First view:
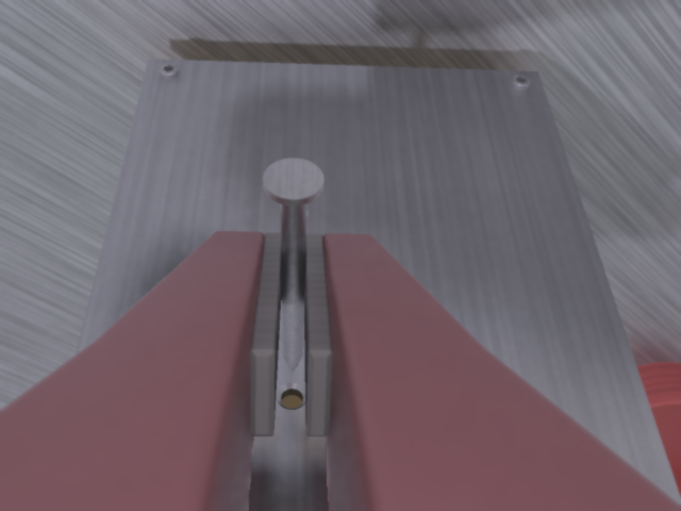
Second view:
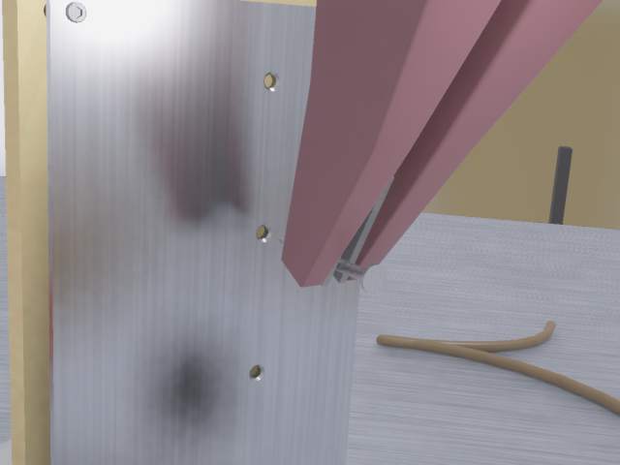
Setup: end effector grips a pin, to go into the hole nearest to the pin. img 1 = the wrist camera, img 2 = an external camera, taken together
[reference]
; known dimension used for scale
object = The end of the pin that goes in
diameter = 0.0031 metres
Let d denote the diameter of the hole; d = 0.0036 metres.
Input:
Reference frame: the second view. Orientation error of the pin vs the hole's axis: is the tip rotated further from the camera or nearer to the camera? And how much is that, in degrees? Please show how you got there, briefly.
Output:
Tip at (278, 239)
30 mm back along its center line: (349, 268)
If it were straight, that would be at (348, 268)
The difference has a component of 0.6 px further from the camera
At about 3.19 px/mm, that's 0.6 / 3.19 = 0.2 mm
Its tail end leans asin(0.2 / 30) = 0° that way
Answer: 0°
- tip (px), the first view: (292, 371)
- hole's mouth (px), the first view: (292, 396)
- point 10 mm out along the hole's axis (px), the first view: (292, 360)
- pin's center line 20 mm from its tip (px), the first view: (293, 287)
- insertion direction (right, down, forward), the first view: [-0.06, 0.66, 0.75]
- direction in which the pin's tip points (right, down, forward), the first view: [-0.05, 0.66, 0.75]
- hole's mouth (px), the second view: (264, 233)
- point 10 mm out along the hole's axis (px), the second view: (284, 241)
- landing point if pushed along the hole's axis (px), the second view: (263, 233)
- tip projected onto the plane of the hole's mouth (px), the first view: (292, 396)
